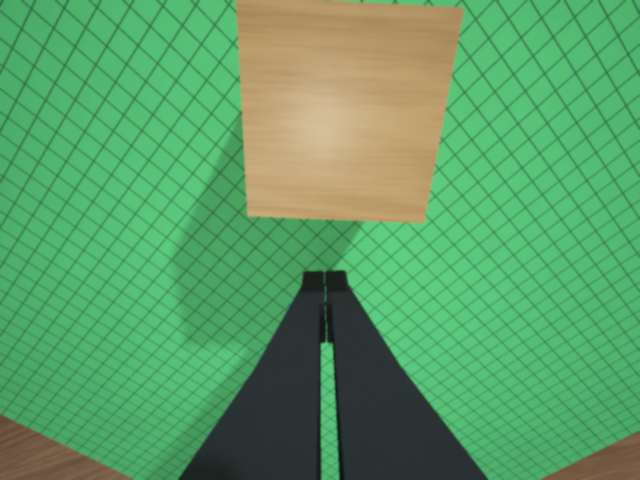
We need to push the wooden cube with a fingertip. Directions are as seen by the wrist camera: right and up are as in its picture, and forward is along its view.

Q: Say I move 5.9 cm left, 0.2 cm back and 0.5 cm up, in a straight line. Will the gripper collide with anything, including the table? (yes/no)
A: no
